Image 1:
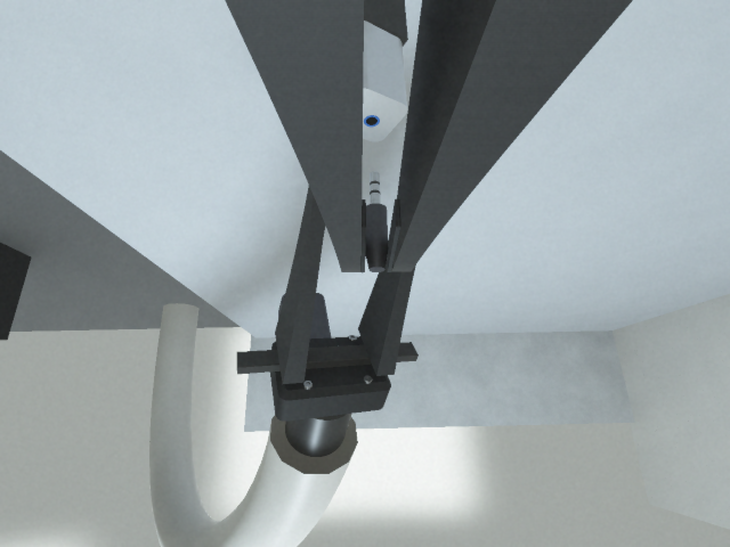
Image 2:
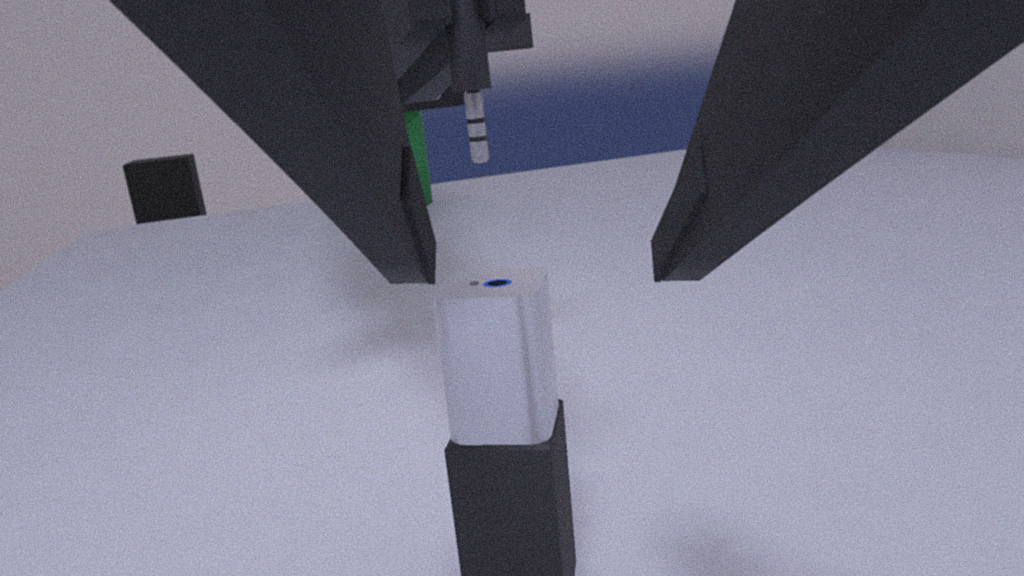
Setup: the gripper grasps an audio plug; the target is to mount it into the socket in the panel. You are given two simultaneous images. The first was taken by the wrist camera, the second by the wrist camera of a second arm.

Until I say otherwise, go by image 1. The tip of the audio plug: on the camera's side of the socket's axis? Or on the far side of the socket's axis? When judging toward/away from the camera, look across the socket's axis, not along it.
camera's side

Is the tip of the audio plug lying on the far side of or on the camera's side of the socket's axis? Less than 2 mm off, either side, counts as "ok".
camera's side

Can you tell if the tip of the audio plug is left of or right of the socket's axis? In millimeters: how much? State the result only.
0.2 mm right

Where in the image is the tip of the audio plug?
(374, 173)

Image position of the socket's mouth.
(371, 121)

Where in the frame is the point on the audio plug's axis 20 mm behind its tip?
(375, 225)

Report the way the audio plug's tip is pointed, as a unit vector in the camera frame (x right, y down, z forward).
[-0.01, -0.94, 0.34]

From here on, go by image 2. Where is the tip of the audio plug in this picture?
(480, 162)

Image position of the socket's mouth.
(497, 283)

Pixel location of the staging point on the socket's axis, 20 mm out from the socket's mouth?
(487, 187)

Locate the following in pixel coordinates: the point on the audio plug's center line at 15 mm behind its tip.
(471, 85)

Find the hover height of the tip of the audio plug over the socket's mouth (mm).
24.8

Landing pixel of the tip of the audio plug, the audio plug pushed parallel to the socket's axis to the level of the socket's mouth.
(493, 280)

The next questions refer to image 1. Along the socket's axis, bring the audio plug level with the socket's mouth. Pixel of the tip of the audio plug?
(371, 115)
